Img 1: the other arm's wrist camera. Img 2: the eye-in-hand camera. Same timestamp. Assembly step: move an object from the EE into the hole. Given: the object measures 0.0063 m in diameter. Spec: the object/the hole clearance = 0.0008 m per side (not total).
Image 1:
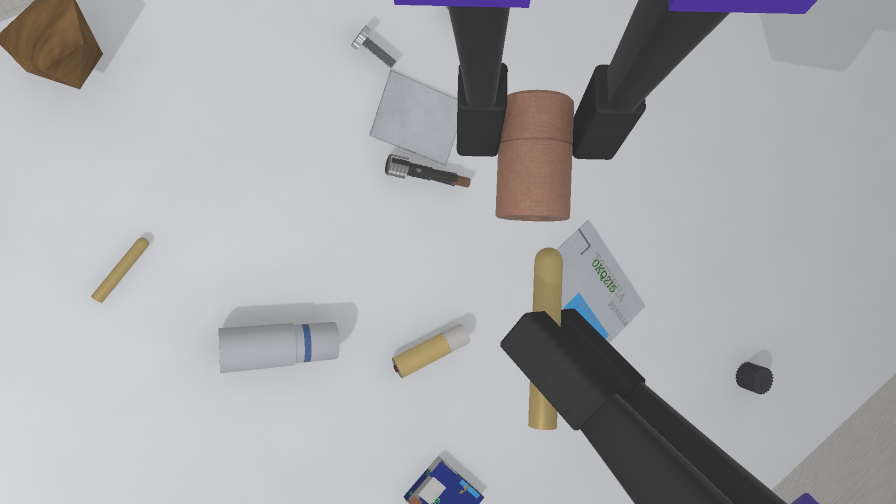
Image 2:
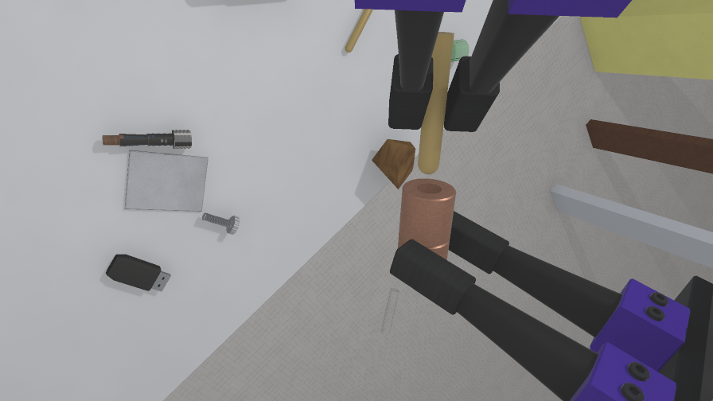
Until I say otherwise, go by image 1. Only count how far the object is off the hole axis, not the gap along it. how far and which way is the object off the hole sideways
4.0 mm right

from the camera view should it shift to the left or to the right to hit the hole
to the left
